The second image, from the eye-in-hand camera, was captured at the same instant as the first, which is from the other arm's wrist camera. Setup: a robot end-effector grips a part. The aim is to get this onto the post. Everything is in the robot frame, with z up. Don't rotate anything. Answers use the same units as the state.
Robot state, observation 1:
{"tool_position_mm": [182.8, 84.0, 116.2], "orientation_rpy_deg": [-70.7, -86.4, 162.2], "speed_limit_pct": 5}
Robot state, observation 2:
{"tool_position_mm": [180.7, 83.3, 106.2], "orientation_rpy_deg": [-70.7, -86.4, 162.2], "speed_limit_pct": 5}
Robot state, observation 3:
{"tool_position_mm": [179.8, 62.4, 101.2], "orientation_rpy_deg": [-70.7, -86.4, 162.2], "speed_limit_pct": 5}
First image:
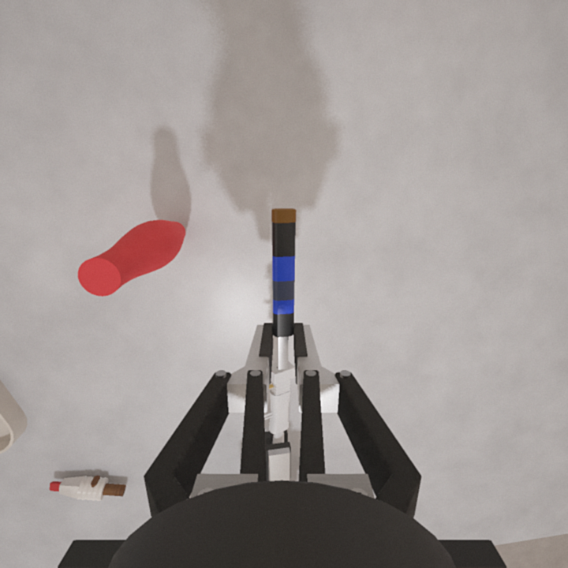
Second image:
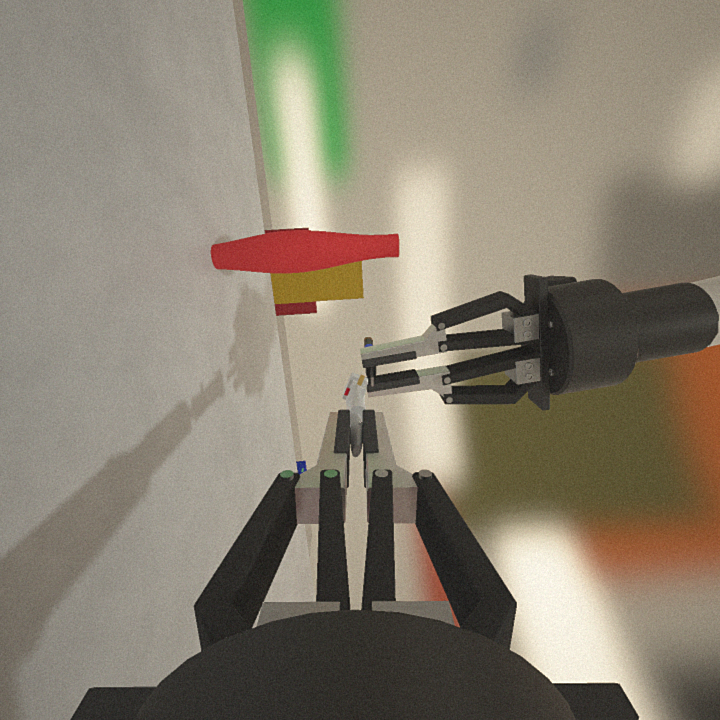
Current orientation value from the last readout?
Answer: [-70.7, -86.4, 162.2]
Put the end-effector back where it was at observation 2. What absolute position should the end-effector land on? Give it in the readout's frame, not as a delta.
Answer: [180.7, 83.3, 106.2]
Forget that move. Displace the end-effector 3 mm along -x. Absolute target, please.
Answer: [176.8, 62.4, 101.2]
